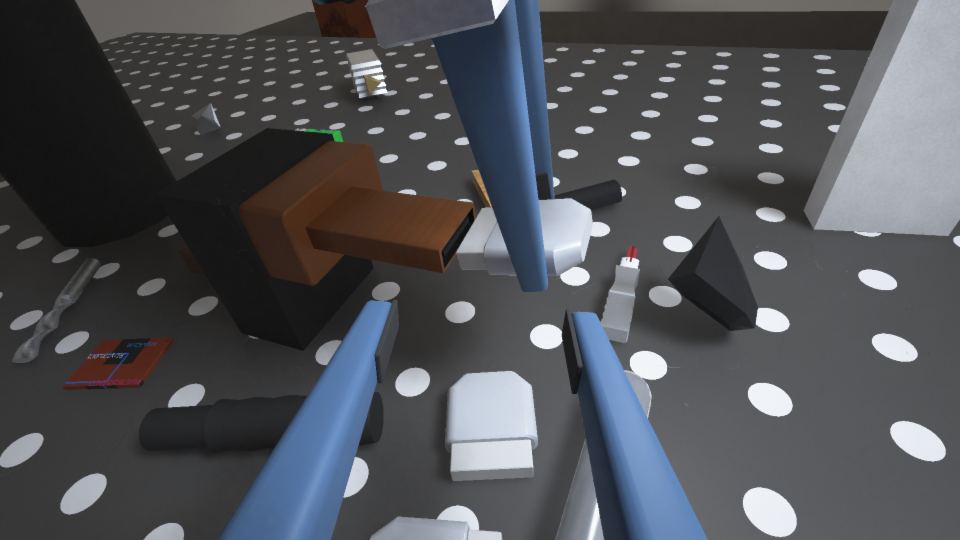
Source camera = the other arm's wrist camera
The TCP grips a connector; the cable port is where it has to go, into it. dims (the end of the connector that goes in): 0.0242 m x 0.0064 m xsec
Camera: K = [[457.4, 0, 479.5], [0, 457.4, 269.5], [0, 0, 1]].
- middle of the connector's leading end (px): (472, 237)
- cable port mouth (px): (459, 236)
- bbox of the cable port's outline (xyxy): [441, 206, 474, 268]
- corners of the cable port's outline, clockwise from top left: (472, 206), (474, 223), (444, 268), (441, 251)
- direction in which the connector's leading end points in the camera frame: [-0.92, -0.01, 0.40]
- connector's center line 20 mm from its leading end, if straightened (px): (536, 247)
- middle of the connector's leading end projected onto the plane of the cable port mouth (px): (455, 234)
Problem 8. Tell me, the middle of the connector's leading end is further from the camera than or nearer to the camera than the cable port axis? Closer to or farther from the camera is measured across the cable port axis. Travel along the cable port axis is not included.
nearer
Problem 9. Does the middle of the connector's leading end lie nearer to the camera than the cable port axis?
yes
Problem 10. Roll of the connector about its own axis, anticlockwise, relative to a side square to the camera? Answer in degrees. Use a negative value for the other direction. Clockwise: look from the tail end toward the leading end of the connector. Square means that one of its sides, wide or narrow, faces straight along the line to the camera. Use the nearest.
34
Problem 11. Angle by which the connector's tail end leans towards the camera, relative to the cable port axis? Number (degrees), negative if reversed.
4
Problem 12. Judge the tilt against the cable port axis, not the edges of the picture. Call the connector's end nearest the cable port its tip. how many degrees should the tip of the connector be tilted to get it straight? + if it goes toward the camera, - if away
+4°
